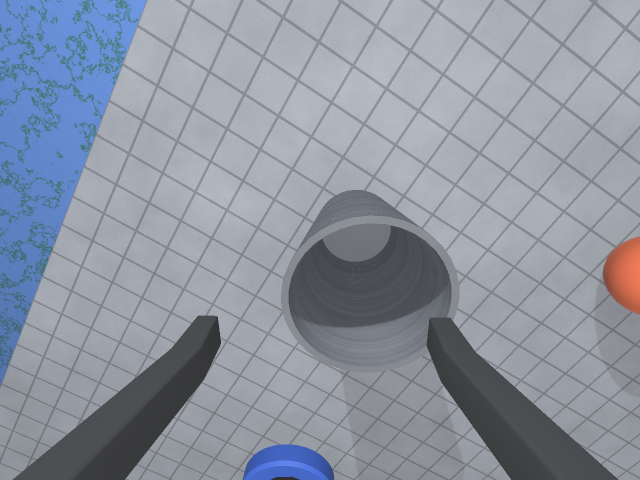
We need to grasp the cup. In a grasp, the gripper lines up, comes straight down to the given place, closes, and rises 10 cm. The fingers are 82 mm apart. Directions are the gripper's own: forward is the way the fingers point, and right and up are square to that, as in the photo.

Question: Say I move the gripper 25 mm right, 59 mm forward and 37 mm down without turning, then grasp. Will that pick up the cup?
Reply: No
